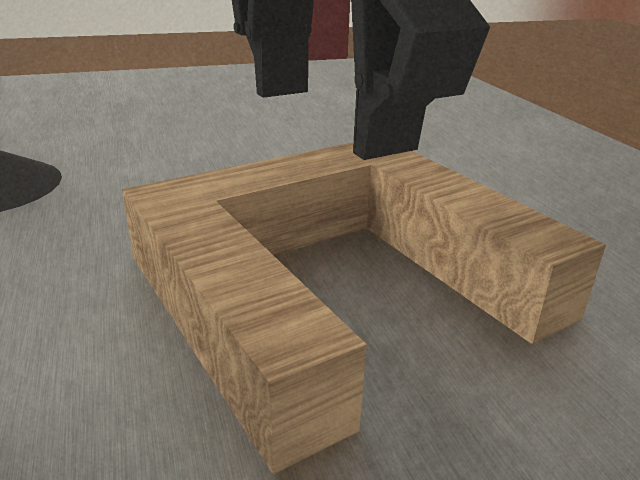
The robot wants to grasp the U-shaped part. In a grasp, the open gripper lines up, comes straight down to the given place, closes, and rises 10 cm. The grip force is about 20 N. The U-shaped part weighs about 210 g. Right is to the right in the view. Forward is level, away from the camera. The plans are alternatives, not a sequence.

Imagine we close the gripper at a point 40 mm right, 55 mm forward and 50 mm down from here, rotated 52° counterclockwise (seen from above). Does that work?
No

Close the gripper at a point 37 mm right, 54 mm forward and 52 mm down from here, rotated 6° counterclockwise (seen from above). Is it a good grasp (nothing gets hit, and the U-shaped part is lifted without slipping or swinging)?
No.

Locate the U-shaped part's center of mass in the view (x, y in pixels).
(329, 239)

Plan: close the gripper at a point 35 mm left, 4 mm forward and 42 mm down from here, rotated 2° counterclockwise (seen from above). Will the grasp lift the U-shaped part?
Yes.

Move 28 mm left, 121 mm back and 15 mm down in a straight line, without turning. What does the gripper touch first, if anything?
Nothing

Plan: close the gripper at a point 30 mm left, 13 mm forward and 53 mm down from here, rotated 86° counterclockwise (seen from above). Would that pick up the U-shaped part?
No

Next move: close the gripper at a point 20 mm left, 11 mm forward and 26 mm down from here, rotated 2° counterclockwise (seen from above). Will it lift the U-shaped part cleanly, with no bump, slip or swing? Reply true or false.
false

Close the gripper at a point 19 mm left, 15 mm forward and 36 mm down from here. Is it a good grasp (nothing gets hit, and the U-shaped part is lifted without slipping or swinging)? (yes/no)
yes

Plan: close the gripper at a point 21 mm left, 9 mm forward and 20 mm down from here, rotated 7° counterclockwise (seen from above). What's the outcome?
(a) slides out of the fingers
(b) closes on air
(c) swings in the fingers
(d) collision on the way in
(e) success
b

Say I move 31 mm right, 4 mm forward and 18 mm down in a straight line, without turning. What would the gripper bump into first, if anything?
Nothing

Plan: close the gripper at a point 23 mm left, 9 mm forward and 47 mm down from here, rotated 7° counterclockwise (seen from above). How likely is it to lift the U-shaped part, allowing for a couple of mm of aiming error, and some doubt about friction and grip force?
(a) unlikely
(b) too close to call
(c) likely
c

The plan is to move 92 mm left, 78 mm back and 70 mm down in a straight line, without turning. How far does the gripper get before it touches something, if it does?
About 58 mm
